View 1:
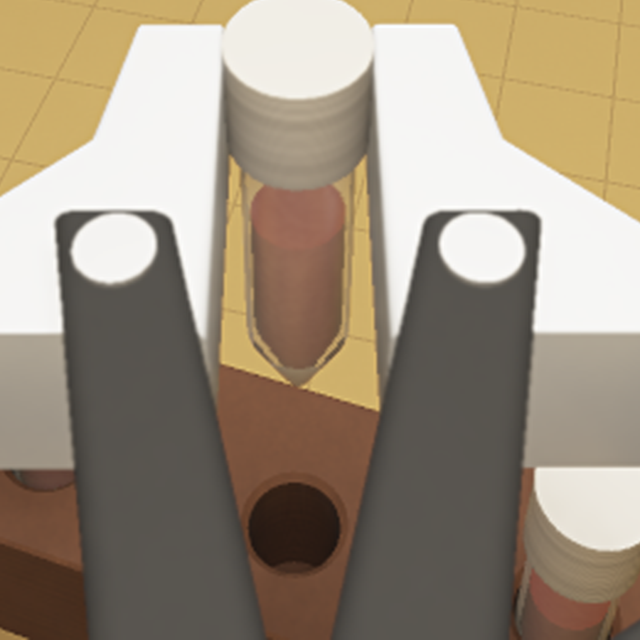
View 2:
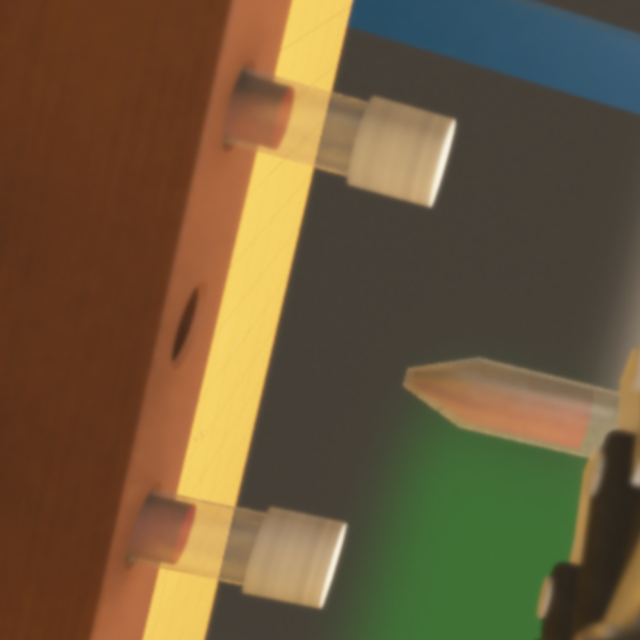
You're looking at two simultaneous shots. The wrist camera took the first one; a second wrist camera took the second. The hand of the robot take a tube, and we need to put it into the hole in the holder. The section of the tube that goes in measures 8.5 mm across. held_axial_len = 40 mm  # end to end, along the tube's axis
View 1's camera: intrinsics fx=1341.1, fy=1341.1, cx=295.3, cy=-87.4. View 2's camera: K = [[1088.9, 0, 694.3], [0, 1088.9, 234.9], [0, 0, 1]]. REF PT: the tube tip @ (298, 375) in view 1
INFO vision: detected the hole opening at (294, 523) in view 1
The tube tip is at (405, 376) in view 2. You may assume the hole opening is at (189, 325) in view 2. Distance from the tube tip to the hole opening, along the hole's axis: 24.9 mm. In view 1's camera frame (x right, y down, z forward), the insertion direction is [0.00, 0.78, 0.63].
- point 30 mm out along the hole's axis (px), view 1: (293, 346)
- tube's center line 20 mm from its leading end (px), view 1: (298, 228)
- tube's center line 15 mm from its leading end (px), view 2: (528, 406)
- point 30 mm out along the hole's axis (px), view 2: (448, 387)
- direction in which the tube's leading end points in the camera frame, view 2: [-0.95, -0.27, -0.19]
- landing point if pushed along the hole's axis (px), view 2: (191, 324)
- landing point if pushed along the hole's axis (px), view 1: (298, 518)

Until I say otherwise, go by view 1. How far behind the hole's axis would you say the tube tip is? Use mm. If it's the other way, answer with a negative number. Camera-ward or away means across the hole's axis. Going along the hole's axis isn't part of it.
0.5
